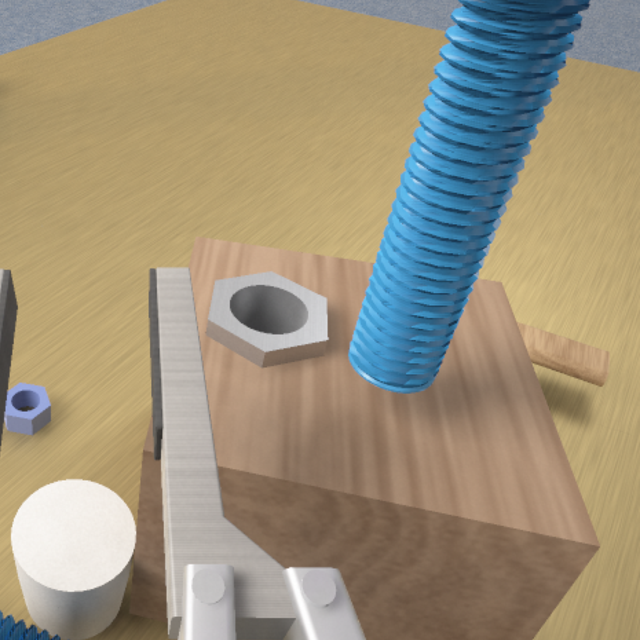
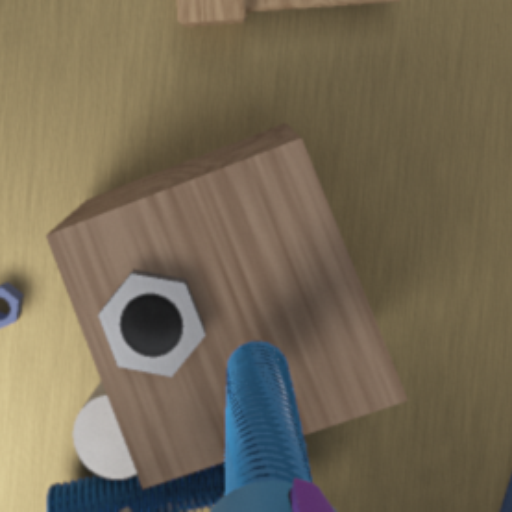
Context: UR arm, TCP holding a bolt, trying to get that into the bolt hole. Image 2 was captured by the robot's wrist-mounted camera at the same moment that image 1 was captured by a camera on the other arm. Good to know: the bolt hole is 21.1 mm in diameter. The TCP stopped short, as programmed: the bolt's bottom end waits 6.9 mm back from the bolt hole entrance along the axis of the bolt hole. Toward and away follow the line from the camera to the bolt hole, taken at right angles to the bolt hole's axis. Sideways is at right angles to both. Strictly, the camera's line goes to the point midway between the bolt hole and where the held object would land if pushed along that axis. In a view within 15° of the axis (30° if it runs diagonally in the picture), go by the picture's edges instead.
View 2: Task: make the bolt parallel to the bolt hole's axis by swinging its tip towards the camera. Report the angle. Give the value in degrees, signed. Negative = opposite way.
0

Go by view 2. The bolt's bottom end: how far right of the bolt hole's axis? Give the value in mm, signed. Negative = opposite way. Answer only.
35.2

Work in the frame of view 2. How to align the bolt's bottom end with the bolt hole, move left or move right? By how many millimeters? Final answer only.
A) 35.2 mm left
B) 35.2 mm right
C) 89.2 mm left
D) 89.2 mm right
A

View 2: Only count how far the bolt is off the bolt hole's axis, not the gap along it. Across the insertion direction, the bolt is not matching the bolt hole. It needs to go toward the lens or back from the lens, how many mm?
Toward the lens, 6.8 mm.

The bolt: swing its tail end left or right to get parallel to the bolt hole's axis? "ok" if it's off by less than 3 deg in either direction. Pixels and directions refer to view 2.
ok
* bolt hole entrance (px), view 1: [268, 308]
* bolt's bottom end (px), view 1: [390, 364]
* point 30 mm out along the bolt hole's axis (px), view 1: [287, 214]
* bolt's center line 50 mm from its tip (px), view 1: [458, 175]
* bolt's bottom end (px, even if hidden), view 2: [257, 371]
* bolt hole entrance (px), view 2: [151, 325]
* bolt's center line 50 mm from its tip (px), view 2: [266, 456]
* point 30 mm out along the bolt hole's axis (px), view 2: [139, 362]
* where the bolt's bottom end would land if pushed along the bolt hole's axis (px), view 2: [257, 362]
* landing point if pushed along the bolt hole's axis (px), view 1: [383, 385]
